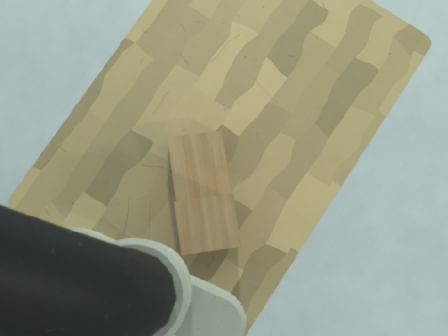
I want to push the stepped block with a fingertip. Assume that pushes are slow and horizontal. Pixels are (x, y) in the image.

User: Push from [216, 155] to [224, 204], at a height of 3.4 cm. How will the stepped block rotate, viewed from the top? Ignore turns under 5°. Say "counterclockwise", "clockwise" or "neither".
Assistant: clockwise
